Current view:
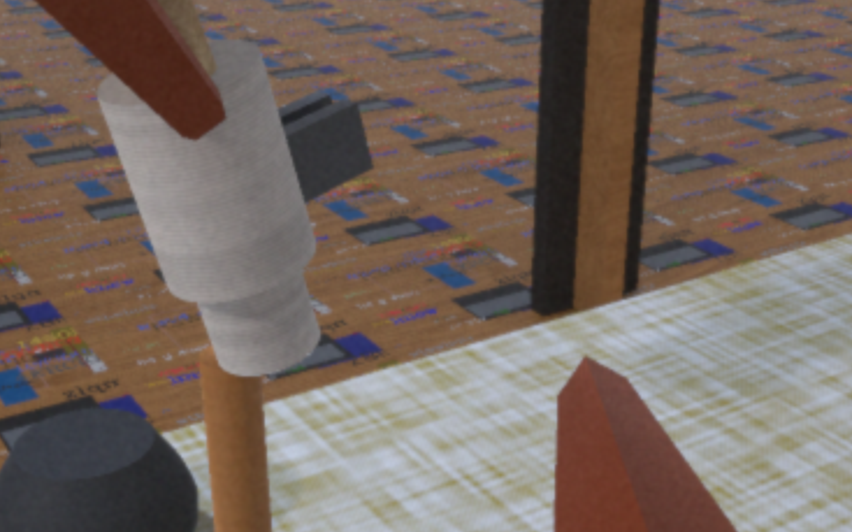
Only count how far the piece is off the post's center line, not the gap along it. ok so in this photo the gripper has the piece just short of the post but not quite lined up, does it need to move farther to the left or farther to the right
farther to the left
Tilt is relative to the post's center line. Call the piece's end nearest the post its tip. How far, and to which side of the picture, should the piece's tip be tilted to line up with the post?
13° to the left
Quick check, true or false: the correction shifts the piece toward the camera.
False
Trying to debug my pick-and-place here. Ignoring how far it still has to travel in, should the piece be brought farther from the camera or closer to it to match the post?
Farther
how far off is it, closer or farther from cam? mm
closer, 2.6 mm
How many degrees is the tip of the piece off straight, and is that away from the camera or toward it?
3°, away from the camera
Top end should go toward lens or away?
away
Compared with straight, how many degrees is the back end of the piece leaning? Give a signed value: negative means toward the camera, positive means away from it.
-3°
